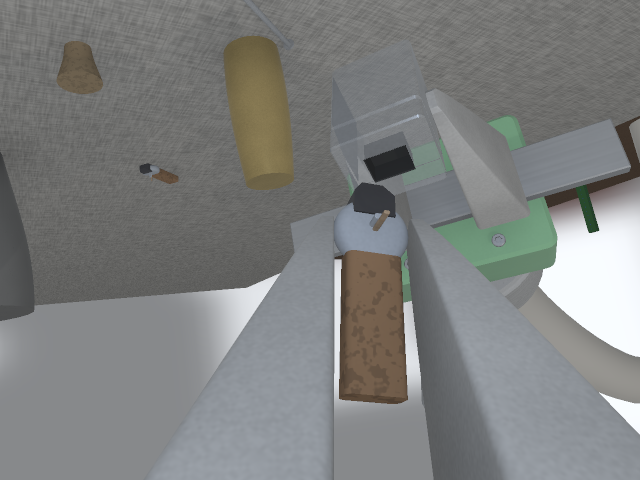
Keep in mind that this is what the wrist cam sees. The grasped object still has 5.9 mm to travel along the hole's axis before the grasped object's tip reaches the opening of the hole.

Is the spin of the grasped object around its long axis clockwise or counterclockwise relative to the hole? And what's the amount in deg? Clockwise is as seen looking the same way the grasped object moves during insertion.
clockwise, 40°
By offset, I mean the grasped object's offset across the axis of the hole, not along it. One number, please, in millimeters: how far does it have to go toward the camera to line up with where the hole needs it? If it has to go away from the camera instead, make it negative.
+2 mm
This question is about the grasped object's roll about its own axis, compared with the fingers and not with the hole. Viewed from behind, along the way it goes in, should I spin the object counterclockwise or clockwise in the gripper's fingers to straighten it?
counterclockwise
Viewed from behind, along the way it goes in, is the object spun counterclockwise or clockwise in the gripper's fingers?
clockwise
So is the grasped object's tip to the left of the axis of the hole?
yes
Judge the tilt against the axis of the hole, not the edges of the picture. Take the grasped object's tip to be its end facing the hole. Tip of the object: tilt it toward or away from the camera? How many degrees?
Away, 13°
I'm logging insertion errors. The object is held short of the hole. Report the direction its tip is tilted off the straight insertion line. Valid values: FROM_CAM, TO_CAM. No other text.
TO_CAM
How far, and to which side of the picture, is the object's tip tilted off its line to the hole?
2° to the right
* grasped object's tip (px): (370, 188)
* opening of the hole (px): (389, 164)
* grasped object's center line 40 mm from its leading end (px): (372, 363)
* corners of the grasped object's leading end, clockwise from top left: (362, 182), (382, 185), (377, 194), (357, 190)
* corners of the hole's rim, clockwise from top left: (364, 160), (404, 146), (414, 168), (375, 181)
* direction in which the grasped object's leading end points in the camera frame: [0.04, -0.88, 0.48]
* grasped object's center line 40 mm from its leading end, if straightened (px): (378, 343)
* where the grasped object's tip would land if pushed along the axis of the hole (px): (369, 171)
